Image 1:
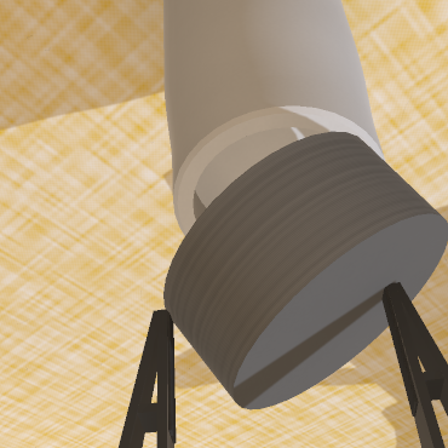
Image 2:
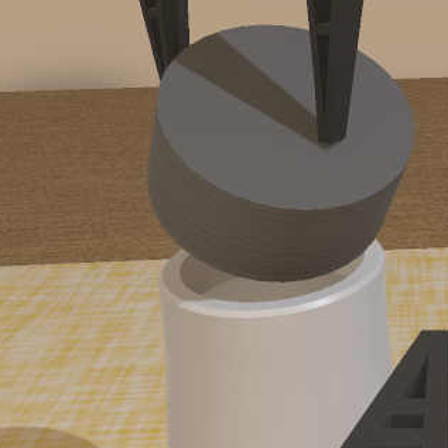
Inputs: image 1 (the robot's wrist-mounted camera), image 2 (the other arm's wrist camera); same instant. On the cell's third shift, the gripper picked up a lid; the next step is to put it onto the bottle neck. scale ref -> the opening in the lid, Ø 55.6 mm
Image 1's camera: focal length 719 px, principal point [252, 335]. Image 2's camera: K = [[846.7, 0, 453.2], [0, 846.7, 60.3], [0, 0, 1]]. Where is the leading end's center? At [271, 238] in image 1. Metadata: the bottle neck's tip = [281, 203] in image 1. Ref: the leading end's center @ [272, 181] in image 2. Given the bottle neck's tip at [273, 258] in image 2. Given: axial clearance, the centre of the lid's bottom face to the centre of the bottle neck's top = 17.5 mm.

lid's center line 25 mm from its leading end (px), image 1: [341, 315]
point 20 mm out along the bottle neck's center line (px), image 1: [291, 260]
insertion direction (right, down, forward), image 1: [-0.08, -0.78, 0.62]
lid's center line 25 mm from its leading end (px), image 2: [290, 110]
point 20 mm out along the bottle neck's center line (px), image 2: [268, 180]
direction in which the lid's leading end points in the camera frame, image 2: [-0.30, 0.74, 0.61]
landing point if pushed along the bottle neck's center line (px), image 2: [277, 247]
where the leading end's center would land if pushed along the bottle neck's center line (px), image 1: [264, 188]

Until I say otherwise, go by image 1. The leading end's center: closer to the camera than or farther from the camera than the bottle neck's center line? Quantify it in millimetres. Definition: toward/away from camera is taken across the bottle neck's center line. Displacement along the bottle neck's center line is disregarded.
closer, 5.5 mm

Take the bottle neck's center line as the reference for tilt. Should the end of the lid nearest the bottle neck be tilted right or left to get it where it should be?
right

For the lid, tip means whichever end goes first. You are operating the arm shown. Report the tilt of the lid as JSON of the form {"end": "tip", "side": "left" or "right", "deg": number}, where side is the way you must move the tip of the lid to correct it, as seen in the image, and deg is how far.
{"end": "tip", "side": "right", "deg": 30}

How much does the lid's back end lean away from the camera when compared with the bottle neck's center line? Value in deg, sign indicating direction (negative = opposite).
16

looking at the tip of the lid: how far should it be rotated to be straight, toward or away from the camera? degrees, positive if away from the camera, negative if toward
+16°

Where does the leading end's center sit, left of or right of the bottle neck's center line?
left

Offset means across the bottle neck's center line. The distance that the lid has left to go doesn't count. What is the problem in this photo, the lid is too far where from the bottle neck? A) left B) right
A

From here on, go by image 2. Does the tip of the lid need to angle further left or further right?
Further right
